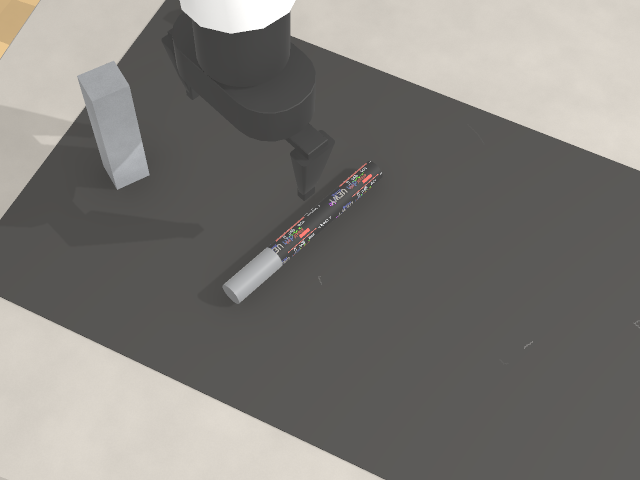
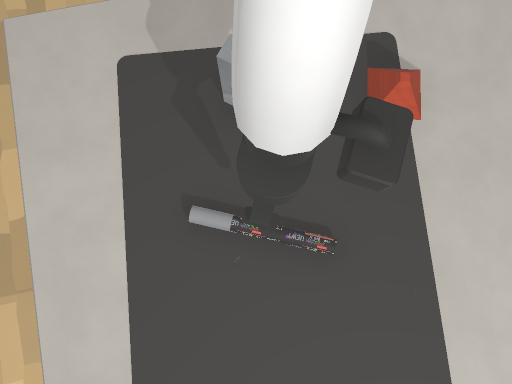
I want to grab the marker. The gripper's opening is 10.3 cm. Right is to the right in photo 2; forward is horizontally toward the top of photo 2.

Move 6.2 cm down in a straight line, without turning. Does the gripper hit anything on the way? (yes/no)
yes
